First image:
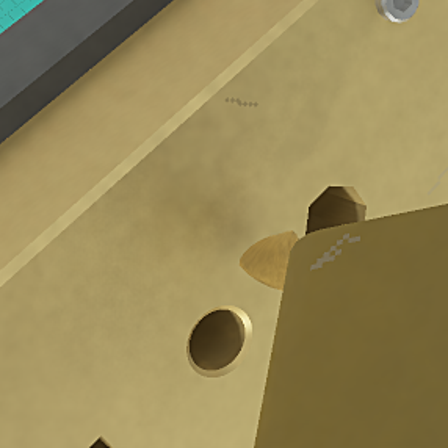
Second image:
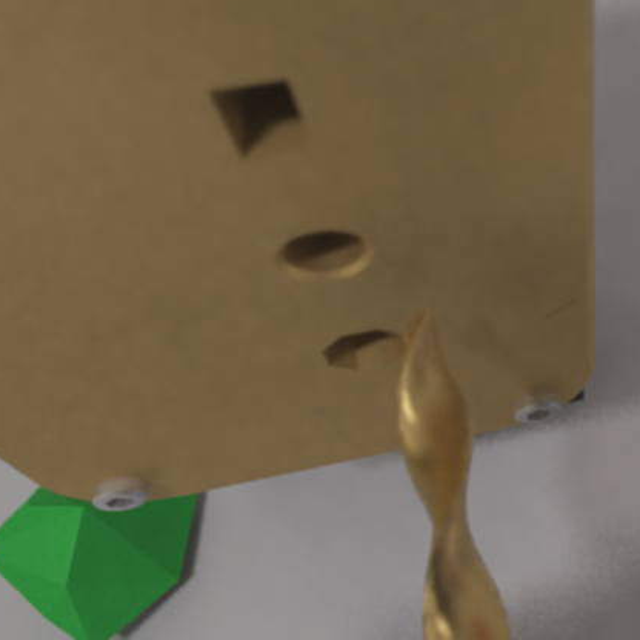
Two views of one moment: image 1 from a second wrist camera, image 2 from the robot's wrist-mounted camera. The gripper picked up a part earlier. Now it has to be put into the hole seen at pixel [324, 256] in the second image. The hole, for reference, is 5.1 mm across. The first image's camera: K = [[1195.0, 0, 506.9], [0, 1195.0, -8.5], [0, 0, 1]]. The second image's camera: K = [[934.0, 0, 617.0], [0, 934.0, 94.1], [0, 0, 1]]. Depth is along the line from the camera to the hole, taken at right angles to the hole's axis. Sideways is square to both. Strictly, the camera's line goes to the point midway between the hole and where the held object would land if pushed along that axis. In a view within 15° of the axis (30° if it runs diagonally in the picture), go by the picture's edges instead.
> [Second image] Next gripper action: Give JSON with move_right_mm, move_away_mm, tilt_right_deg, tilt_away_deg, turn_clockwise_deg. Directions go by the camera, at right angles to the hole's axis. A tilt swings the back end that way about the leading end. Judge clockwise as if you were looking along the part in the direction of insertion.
{"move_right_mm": -5.7, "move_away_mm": -5.8, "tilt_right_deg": -3, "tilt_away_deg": 0, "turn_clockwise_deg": 0}
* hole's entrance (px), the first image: x=220, y=341
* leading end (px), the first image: x=264, y=251
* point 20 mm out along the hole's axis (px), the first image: x=356, y=422
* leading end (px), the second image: x=420, y=329
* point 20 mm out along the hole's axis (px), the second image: x=334, y=605
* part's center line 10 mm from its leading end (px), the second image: x=443, y=478
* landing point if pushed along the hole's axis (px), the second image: x=416, y=291
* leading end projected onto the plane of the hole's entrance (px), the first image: x=246, y=244
